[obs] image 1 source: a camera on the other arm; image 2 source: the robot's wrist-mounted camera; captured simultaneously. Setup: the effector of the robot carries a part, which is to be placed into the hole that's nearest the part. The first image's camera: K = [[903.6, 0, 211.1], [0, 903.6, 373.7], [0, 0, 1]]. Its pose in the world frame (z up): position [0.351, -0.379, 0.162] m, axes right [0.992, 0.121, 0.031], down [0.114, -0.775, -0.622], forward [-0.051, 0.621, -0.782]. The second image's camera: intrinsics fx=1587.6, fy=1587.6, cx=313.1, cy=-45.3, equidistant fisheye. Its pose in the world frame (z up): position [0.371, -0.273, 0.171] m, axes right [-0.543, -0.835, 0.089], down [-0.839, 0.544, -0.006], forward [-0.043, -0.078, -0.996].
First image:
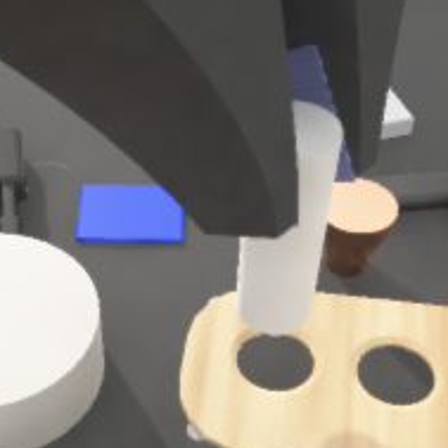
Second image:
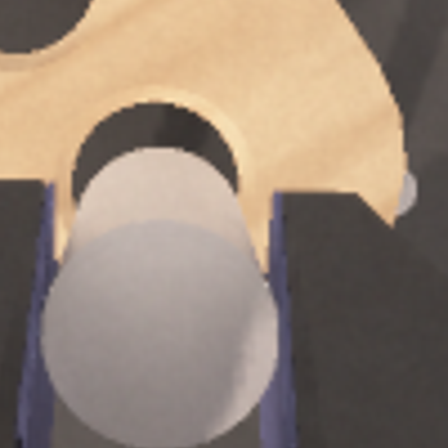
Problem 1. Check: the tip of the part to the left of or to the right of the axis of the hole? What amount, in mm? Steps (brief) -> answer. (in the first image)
Tip at (273, 309), hole at (275, 357)
Gap along the axis ≈ 13.8 mm
Pushed straight in, it lands at (267, 354)
Its miss has a component of 8.8 px left
Scale that way ≈ 4.86 px/mm
Offset = 8.8 / 4.86 = 1.8 mm
Answer: Left, 1.8 mm
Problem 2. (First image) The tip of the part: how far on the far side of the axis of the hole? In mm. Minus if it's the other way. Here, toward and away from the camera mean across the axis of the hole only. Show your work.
Tip at (273, 309), hole at (275, 357)
Gap along the axis ≈ 13.8 mm
Pushed straight in, it lands at (267, 354)
Its miss has a component of 2.0 px to the far side
Scale that way ≈ 3.71 px/mm
Offset = 2.0 / 3.71 = 0.5 mm
Answer: 0.5
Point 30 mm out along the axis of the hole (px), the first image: (290, 251)
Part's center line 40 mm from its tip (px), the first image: (294, 141)
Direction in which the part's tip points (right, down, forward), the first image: [-0.03, 0.61, 0.79]
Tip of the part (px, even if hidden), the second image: (159, 228)
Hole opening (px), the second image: (155, 186)
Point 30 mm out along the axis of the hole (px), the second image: (151, 240)
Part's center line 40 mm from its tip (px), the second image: (160, 328)
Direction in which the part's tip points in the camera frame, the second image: [-0.10, 0.01, 1.00]
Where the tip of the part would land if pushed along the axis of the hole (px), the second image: (160, 205)
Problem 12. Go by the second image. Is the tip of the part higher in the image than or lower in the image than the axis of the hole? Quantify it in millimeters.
Lower, 1.8 mm
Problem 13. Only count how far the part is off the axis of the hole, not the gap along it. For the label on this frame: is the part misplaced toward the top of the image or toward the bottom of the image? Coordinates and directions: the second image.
Bottom
